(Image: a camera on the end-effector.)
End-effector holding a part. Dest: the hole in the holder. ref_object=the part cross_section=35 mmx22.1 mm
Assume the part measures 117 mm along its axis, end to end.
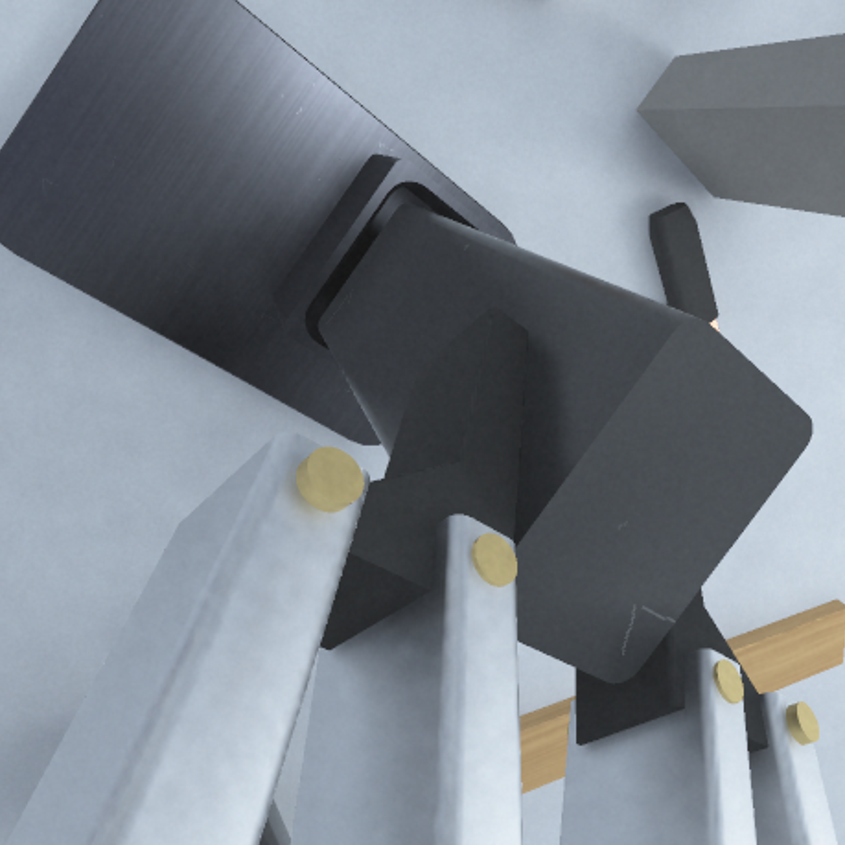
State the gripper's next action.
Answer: It's lined up and straight, so guide it straight in.
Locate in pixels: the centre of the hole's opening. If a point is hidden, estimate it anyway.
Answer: (403, 288)
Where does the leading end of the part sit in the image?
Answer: (399, 293)
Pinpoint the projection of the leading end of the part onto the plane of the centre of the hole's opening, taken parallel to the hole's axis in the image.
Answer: (399, 292)
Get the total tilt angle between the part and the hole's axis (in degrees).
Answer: 0
